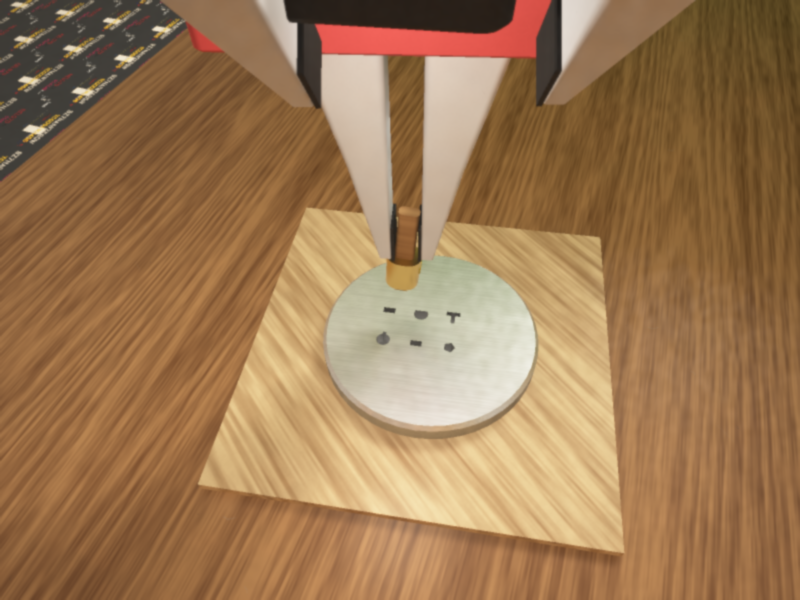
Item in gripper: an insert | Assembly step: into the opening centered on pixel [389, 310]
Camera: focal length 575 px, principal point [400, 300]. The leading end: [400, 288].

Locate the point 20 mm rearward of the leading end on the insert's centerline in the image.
[404, 259]
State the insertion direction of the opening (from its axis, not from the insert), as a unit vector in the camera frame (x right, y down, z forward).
[0.02, 0.63, 0.78]
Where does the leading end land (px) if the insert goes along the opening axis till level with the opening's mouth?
[401, 311]
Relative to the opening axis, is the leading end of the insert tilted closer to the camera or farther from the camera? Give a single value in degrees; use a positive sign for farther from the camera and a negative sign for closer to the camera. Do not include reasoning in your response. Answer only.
1.0
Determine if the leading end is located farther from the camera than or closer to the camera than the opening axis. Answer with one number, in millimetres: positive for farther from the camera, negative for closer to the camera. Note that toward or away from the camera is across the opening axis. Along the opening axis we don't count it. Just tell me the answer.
-0.8
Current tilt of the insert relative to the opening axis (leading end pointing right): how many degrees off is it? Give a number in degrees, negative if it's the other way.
-4.9
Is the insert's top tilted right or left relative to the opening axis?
right
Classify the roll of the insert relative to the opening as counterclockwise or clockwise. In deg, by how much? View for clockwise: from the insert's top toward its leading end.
1.1° counterclockwise
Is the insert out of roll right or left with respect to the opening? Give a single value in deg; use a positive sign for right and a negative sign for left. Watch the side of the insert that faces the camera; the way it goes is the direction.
1.1
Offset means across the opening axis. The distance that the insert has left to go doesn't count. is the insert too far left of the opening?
no
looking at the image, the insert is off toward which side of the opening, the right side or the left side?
the right side
